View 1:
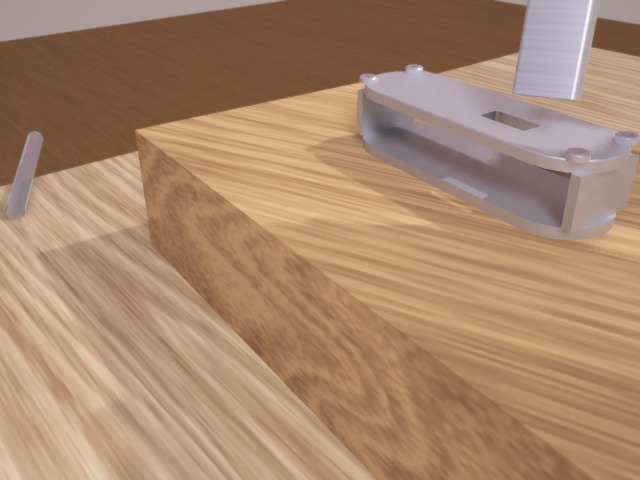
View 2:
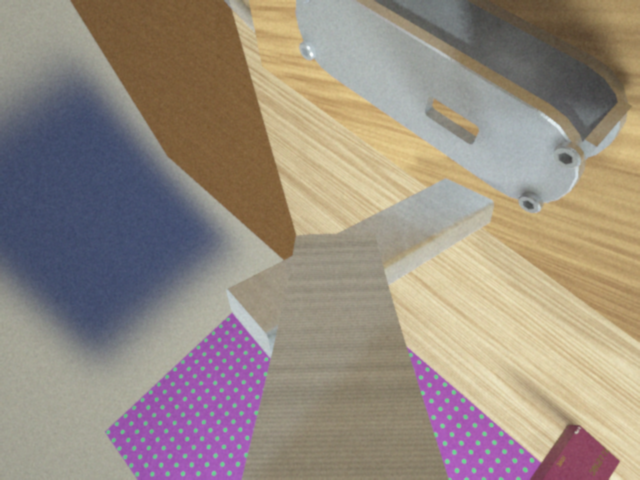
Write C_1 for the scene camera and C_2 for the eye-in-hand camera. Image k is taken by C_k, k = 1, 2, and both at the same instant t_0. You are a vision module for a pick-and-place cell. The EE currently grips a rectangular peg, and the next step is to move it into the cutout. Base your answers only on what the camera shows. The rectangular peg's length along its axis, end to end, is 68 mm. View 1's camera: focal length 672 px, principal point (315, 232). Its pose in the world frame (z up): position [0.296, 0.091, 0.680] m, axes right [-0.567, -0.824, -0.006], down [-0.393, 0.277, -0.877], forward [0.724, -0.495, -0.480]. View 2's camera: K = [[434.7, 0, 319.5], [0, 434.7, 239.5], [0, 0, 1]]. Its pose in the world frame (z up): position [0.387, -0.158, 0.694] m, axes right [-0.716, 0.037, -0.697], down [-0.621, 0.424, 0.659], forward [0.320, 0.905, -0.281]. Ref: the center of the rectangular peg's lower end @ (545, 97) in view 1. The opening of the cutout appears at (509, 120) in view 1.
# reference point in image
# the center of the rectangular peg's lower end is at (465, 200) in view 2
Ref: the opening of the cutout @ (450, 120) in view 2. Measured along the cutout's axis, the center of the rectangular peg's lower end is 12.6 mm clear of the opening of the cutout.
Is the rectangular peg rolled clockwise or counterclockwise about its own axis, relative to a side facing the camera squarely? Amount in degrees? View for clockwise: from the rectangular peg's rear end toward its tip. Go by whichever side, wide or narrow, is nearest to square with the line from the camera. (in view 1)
clockwise, 15°
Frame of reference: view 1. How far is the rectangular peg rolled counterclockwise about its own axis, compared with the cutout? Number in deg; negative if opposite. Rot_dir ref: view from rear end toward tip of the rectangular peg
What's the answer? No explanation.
21
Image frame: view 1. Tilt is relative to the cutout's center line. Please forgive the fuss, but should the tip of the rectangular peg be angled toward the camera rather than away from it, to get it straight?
No
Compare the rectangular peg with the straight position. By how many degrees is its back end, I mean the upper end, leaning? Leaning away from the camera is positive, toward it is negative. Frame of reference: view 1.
+19°
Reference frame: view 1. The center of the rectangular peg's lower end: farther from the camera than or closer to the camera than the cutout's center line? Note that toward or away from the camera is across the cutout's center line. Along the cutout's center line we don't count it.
closer
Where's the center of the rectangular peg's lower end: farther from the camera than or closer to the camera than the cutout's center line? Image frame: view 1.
closer
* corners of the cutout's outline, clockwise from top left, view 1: (479, 115), (496, 110), (541, 125), (523, 131)
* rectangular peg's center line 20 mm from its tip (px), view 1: (560, 18)
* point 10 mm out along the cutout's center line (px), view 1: (514, 86)
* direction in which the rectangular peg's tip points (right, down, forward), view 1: [-0.12, 0.97, 0.19]
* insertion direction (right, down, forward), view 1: [0.01, 0.88, 0.48]
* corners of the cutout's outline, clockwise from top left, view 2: (428, 95), (480, 128), (472, 146), (423, 114)
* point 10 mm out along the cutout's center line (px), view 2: (427, 142)
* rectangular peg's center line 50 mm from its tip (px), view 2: (318, 282)
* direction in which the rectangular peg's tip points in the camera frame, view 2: [0.80, -0.40, 0.46]
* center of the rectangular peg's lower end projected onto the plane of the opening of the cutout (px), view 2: (493, 171)
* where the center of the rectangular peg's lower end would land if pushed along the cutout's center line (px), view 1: (538, 142)
